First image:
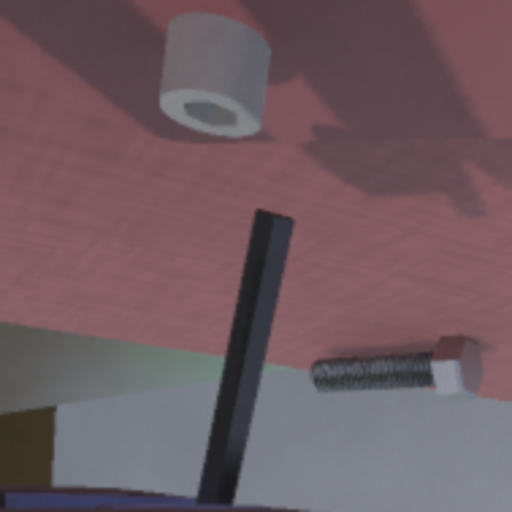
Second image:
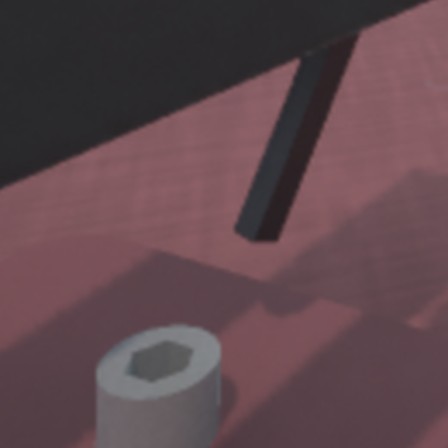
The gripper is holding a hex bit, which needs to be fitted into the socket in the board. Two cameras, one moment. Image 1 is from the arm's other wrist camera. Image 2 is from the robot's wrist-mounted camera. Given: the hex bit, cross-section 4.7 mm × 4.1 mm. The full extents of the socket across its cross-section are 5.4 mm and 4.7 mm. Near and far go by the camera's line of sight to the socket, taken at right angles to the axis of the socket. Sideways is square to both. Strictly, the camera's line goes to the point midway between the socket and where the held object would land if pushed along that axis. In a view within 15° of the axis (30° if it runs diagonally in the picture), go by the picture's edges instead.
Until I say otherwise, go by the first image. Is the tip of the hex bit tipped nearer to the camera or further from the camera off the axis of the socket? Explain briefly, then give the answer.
If it were straight, the hex bit would be seen about 73° from end-on
It's seen about 91° from end-on
Its tail end leans 91 - 73 = 18° further from the camera, so its tip points nearer to the camera
=> nearer
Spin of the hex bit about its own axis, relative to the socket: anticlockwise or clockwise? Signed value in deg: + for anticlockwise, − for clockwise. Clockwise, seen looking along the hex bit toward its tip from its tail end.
0
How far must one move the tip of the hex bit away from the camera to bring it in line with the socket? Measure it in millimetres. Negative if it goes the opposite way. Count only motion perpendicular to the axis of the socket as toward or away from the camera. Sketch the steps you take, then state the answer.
The first image: tip at (275, 213), socket at (211, 114)
The second image: tip at (256, 232), socket at (159, 360)
Let g be the gap along the axis, d the offset away from the first image's camera, and s the offset to the right in the first image
s ≈ 7.1 mm
In the first image it looks 7.8 mm out along the axis: 0.93 g + 0.37 d - 0.01 s = 7.8
In the second image it looks 7.8 mm across the axis (right is positive): 0.97 d - 0.26 s = 7.8
Solving: g = 4.5 mm, d = 9.9 mm
=> -9.9
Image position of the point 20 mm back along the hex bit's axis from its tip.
(236, 400)
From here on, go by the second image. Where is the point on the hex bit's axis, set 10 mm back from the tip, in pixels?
(297, 129)
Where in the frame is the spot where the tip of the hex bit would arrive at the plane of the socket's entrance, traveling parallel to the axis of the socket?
(255, 279)
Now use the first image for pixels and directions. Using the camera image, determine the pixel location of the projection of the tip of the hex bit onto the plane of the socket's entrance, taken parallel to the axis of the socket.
(281, 168)
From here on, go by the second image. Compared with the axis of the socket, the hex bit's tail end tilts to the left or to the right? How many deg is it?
right, 19°
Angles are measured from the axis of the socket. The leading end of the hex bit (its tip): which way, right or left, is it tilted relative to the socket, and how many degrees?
Left, 19°
